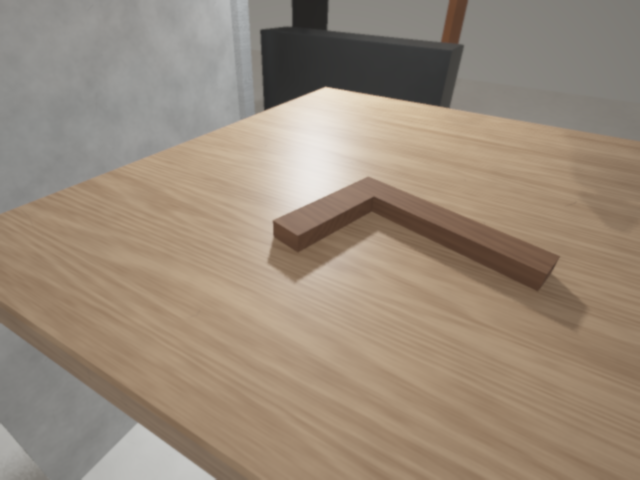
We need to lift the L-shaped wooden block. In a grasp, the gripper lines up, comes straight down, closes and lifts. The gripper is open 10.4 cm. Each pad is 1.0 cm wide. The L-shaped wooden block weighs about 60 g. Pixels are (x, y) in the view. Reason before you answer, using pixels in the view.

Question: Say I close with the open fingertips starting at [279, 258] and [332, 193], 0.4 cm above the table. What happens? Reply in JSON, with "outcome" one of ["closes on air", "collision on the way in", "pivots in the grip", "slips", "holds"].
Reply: Way in: clear.
The fingers overlap it by 1.1 cm from their tips.
They meet a corner or a slope.
That's too steep for friction to hold.
Answer: {"outcome": "slips"}
